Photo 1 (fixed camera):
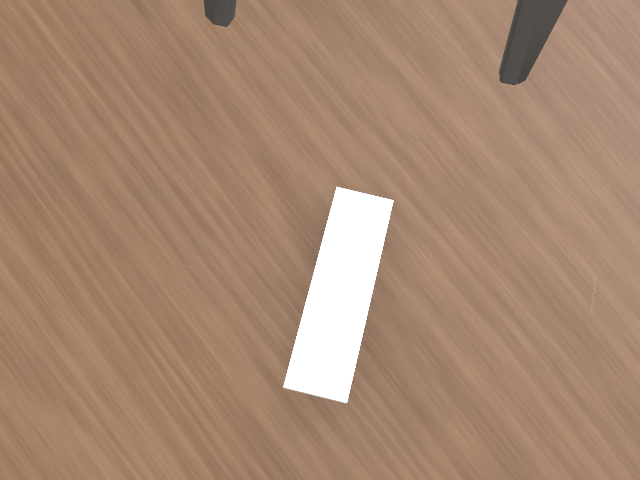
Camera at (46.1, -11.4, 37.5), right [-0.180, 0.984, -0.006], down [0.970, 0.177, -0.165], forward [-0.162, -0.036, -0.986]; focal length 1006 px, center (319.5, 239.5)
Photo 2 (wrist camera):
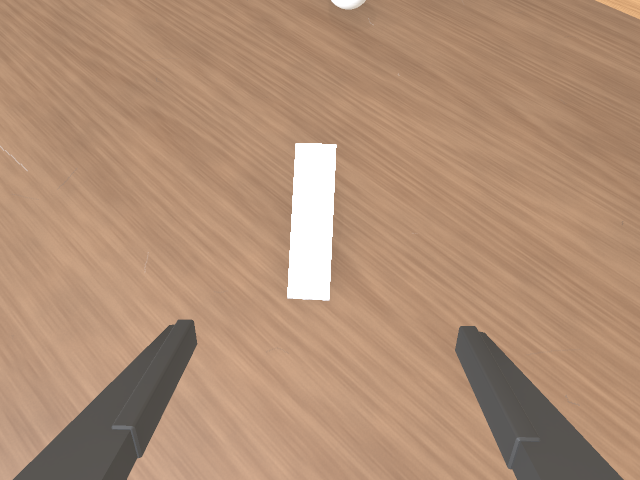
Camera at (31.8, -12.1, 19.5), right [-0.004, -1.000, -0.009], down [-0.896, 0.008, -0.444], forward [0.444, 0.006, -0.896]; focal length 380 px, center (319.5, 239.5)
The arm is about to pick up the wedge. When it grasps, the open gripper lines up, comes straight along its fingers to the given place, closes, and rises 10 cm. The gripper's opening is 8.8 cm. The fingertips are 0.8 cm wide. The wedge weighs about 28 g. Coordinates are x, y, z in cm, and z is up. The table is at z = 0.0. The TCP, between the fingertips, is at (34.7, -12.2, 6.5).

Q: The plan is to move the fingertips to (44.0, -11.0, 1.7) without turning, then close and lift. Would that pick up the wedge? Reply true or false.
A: true
